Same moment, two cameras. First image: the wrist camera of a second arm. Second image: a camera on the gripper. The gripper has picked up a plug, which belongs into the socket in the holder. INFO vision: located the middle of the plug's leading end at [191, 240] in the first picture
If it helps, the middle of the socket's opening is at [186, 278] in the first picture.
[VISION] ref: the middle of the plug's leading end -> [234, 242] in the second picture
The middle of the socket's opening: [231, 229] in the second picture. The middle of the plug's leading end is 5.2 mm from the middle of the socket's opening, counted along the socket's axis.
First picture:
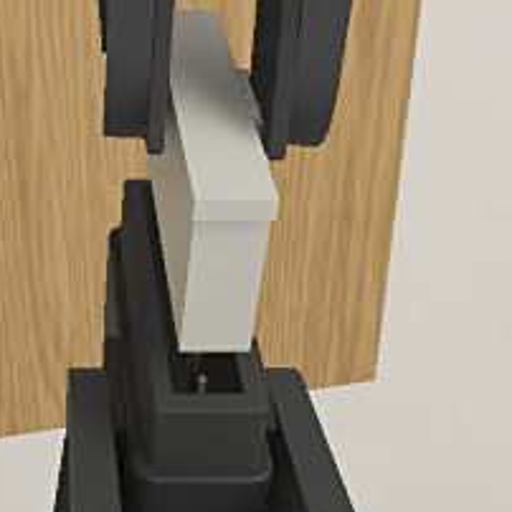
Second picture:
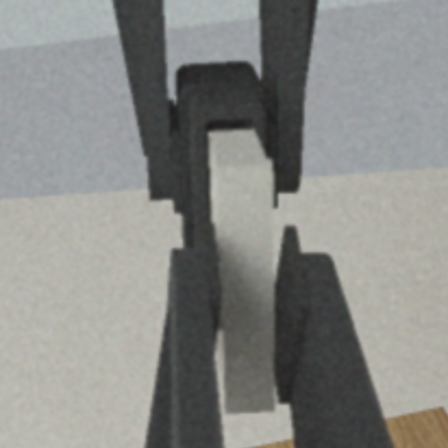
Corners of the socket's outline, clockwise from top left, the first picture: [141, 186], [198, 186], [244, 394], [172, 394]
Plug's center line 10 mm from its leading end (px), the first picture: [200, 162]
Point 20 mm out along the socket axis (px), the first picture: [204, 121]
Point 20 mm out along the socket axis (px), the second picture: [245, 284]
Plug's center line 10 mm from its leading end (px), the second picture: [241, 269]
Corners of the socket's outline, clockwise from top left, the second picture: [205, 120], [251, 118], [255, 329], [212, 332]
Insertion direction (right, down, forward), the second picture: [0.00, -0.33, 0.94]
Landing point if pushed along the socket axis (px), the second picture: [230, 229]
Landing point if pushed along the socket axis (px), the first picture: [187, 278]

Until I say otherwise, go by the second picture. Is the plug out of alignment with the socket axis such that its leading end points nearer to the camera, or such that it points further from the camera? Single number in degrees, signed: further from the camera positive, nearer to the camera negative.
0

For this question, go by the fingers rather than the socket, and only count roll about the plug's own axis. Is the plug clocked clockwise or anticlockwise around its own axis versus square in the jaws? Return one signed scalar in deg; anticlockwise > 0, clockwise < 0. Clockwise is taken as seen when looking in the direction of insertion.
5

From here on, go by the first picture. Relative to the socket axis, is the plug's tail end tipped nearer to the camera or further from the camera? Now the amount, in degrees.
0°

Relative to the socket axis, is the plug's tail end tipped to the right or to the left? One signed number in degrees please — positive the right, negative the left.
0
